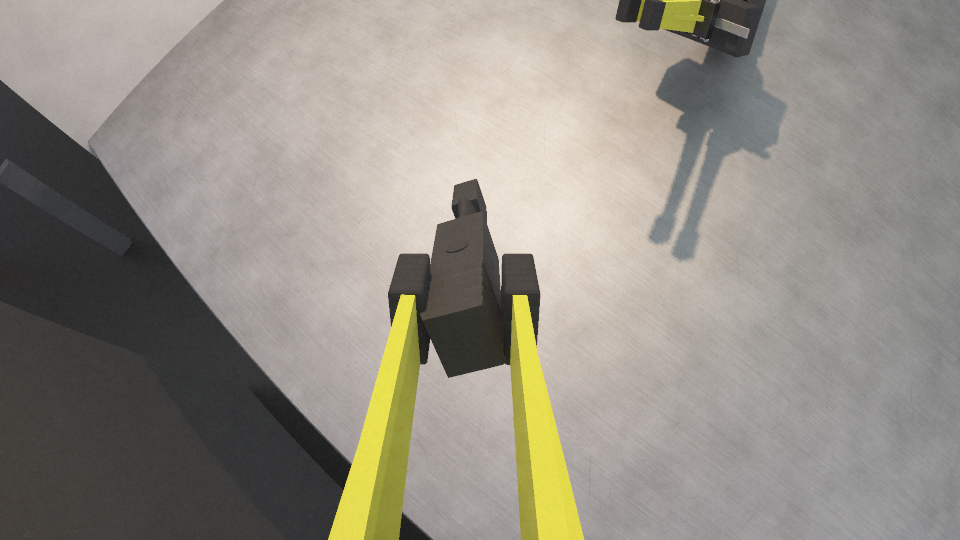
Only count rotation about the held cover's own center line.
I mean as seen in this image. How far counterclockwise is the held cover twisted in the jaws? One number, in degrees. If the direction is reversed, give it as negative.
+17.4
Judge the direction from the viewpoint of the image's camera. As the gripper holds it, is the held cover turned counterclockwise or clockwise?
Counterclockwise
